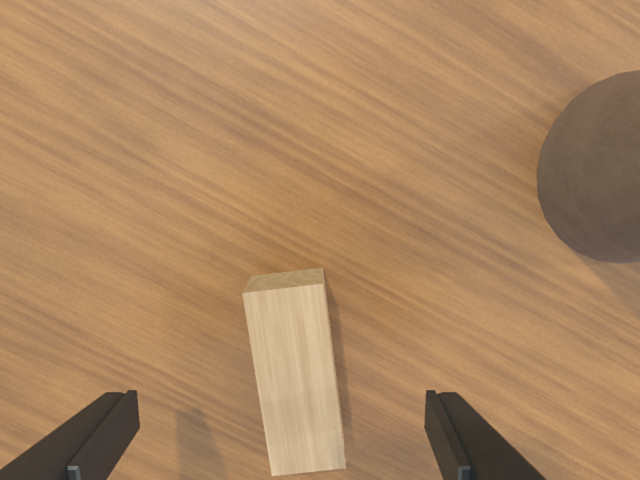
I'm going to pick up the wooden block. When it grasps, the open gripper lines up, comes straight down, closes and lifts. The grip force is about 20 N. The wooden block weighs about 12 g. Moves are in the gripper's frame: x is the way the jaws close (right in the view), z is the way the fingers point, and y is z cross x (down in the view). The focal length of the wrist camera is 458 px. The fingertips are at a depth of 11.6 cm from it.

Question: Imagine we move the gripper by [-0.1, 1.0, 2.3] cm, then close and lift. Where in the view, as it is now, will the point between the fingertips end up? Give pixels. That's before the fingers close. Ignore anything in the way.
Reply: [284, 397]

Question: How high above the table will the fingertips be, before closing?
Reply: 0.6 cm

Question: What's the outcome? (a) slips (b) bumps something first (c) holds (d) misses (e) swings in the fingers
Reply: c
